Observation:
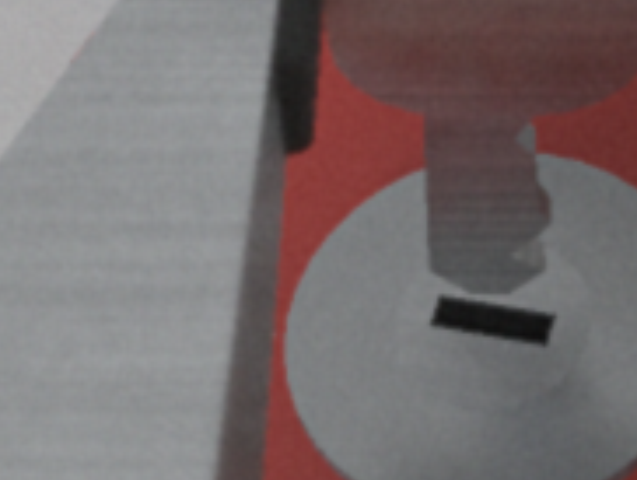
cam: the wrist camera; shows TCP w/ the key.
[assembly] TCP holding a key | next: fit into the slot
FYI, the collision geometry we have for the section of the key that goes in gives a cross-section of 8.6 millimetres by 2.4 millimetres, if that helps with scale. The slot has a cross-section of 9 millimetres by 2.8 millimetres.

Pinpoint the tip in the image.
(489, 281)

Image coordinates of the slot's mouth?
(492, 320)

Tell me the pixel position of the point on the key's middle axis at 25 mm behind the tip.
(489, 52)

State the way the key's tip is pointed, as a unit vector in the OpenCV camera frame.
[0.00, 0.70, 0.71]

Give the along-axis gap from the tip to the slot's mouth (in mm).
4 mm

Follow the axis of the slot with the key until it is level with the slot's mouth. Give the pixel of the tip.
(496, 309)

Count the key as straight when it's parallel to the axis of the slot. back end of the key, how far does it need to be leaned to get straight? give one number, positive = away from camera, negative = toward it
+2°

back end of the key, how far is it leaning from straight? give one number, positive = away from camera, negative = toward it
-2°

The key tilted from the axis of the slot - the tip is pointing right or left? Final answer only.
left

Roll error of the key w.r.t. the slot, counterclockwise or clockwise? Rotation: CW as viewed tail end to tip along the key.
counterclockwise

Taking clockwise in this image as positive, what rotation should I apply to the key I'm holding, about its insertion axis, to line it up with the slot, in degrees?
+16°

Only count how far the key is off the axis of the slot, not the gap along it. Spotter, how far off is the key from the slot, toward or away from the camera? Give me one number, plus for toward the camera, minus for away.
-1 mm

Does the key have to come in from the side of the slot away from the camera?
Yes
